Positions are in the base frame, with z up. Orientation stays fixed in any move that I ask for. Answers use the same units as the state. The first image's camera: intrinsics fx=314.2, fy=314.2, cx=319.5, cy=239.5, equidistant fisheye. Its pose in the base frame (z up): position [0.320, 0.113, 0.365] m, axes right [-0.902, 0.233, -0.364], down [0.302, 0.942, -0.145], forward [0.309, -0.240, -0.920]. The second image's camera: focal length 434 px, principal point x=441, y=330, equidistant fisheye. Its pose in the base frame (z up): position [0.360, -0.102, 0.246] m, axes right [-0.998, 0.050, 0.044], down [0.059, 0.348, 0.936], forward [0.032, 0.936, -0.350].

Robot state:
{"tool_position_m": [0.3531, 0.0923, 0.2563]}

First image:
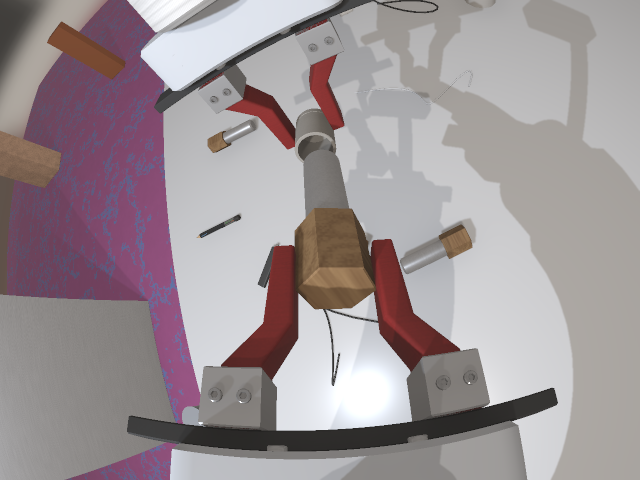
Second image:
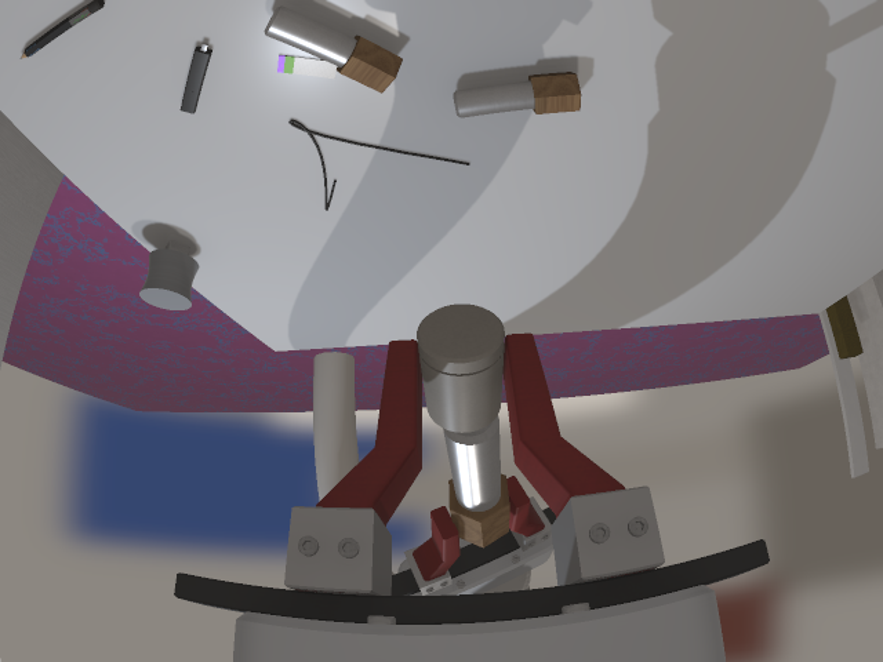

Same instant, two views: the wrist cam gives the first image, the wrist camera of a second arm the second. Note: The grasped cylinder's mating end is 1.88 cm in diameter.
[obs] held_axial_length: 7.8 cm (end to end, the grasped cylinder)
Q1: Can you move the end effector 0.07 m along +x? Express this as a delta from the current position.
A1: [0.0700, 0.0000, 0.0000]
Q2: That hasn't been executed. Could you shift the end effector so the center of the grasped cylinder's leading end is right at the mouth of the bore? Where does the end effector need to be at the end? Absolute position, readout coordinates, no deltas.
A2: [0.3551, 0.0817, 0.2531]
